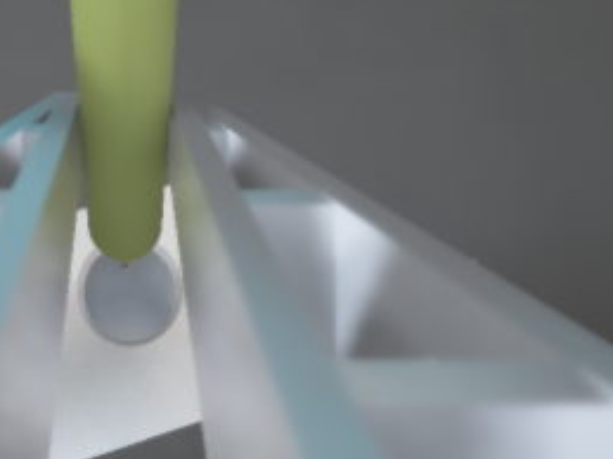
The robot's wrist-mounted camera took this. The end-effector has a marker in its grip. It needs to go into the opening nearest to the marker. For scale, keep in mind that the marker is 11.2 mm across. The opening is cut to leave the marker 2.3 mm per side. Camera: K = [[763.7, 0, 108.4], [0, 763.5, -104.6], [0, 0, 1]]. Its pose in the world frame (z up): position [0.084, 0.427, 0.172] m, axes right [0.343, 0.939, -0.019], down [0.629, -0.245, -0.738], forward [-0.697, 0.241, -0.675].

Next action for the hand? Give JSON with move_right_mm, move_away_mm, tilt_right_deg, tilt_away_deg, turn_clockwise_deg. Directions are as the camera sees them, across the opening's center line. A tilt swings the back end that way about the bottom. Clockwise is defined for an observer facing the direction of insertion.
{"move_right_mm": 0.7, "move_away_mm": -0.8, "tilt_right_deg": 0, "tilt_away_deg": 0, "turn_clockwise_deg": 0}
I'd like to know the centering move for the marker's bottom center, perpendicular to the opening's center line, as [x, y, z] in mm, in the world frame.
[1.0, 0.4, 0.0]
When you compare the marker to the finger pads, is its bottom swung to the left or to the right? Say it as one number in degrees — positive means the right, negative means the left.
0
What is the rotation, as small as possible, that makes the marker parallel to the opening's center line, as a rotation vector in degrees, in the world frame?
[0, 0, 0]
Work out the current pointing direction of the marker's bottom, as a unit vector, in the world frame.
[0.00, 0.00, -1.00]
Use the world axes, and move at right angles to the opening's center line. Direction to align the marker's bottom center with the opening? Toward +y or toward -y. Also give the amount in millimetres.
+y, 0.4 mm
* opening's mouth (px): [129, 287]
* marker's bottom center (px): [125, 263]
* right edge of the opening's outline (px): [176, 287]
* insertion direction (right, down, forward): [0.02, 0.74, 0.67]
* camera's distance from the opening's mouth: 14.6 cm
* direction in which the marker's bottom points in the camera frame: [0.02, 0.74, 0.67]
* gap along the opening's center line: 7.8 mm
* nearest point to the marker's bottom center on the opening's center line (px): [129, 268]
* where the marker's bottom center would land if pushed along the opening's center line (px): [125, 282]
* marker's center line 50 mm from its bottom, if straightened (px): [123, 91]
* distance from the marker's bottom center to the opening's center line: 1.1 mm
